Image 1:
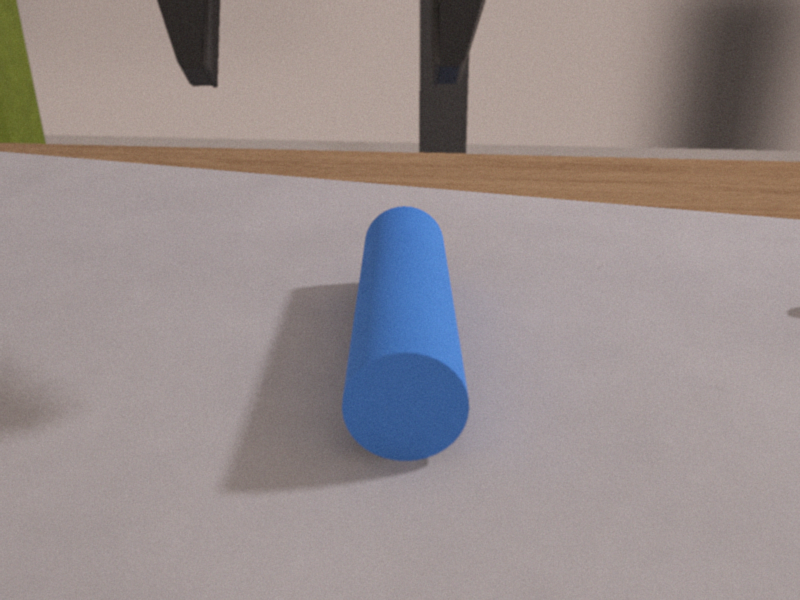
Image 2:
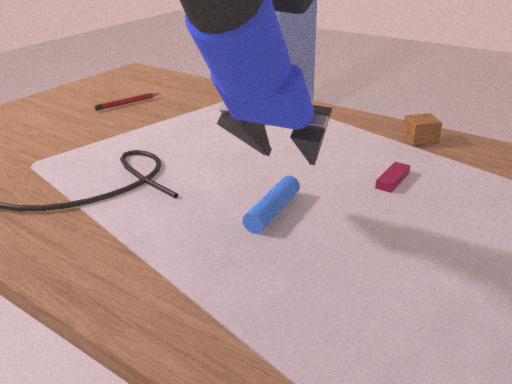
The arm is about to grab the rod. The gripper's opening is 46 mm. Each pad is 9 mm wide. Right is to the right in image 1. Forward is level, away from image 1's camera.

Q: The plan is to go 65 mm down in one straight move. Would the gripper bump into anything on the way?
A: Yes
